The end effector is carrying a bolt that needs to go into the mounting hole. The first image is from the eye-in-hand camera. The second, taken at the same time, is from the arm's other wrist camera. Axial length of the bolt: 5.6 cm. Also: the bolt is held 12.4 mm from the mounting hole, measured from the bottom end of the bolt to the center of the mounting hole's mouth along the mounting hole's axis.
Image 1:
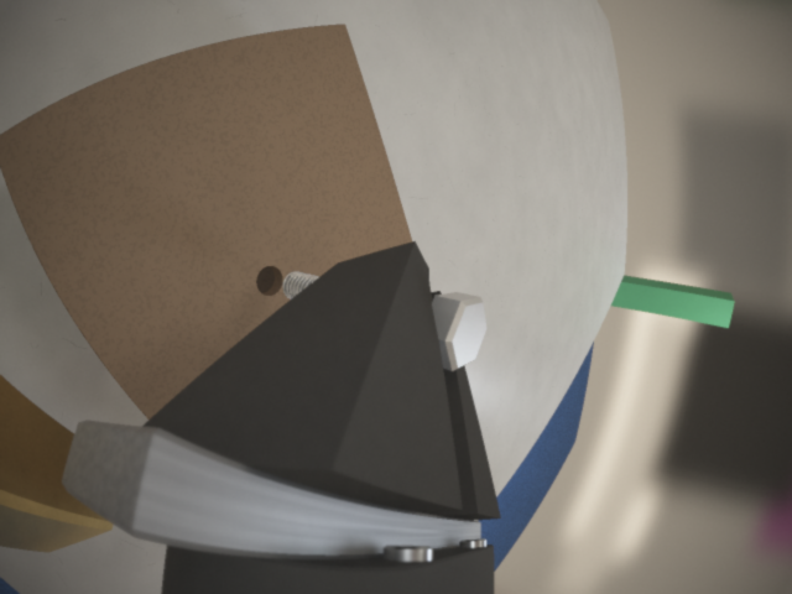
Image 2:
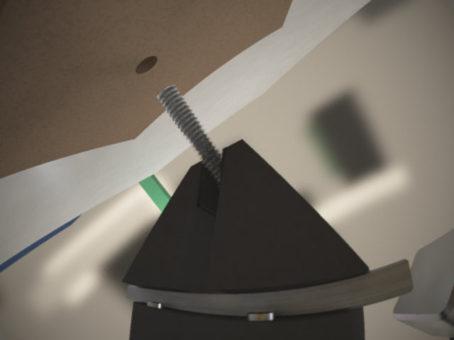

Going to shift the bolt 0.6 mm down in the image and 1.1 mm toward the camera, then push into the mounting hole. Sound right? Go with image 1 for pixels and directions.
No. Tilt the bolt's back end 2.5° toward the camera, pivoting on its leading end. Then make that move, and guide it straight in.
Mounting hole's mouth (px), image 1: x=269, y=280
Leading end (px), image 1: x=293, y=285
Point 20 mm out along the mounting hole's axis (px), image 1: x=304, y=290
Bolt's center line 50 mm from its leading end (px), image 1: x=445, y=327
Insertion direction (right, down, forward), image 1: [-0.73, -0.15, 0.66]
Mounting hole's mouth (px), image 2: x=146, y=65
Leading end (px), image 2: x=165, y=90
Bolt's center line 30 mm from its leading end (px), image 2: x=213, y=159
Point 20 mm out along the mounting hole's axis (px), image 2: x=177, y=105
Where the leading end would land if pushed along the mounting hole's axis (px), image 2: x=147, y=66
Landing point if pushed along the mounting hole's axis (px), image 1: x=273, y=279
